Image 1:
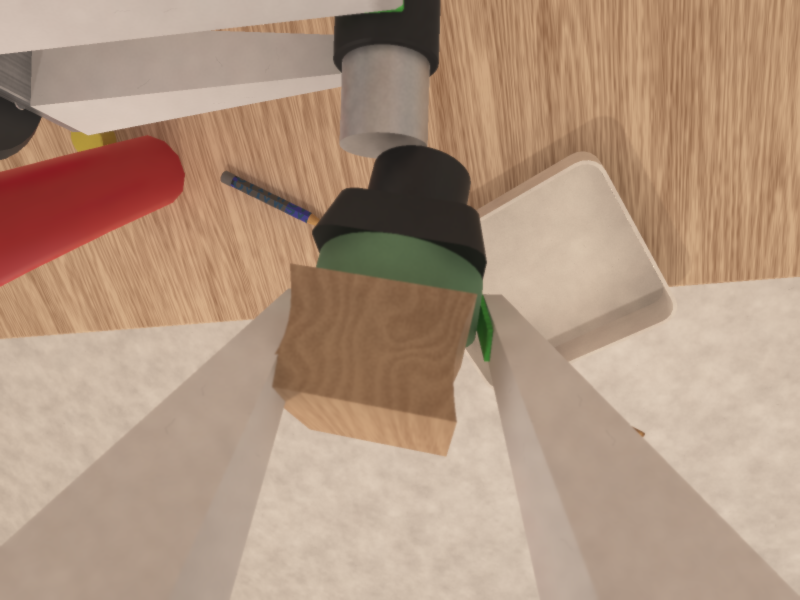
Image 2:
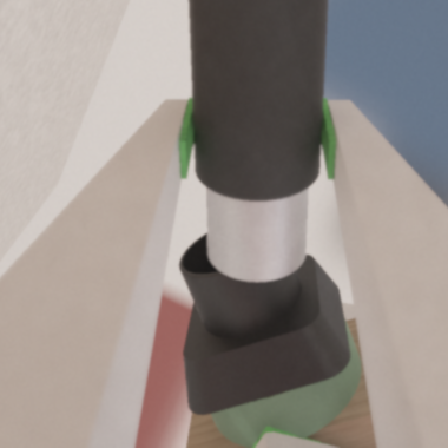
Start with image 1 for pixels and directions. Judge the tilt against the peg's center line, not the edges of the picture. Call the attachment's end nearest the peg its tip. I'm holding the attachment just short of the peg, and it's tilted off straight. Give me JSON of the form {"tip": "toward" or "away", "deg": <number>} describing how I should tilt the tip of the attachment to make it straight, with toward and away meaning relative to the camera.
{"tip": "toward", "deg": 20}
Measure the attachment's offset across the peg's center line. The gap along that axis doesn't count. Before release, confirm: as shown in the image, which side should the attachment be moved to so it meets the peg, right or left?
Left
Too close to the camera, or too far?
Too far.
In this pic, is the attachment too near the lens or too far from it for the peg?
Too far
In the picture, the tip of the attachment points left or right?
right
